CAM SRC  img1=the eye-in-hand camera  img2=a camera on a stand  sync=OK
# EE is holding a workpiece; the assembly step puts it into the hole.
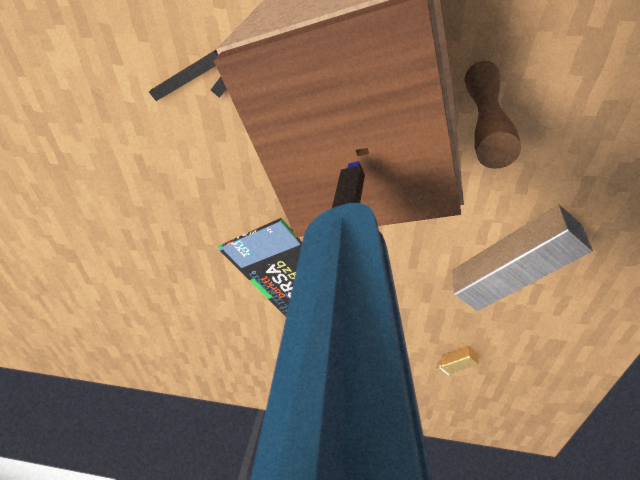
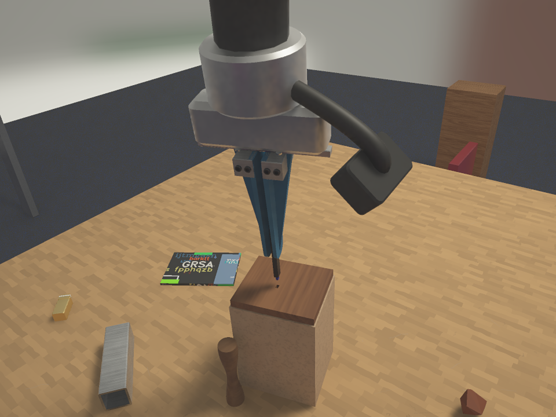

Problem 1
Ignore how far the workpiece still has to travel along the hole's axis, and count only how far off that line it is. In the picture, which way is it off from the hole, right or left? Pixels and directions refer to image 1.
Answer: left
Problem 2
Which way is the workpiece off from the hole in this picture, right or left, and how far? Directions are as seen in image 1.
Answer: Left, 2.0 mm
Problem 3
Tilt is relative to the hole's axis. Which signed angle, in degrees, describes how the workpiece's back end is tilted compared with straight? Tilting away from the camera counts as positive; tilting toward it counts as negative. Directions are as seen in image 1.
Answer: +2°
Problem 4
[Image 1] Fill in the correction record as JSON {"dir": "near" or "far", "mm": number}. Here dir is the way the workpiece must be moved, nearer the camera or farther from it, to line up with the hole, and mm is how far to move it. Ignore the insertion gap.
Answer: {"dir": "near", "mm": 1.1}
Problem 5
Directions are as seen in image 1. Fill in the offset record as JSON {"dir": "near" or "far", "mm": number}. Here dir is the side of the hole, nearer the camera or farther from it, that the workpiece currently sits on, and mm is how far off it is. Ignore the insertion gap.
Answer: {"dir": "far", "mm": 1.1}
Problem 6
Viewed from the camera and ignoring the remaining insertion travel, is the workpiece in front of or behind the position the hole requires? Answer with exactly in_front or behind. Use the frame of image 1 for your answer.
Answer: behind
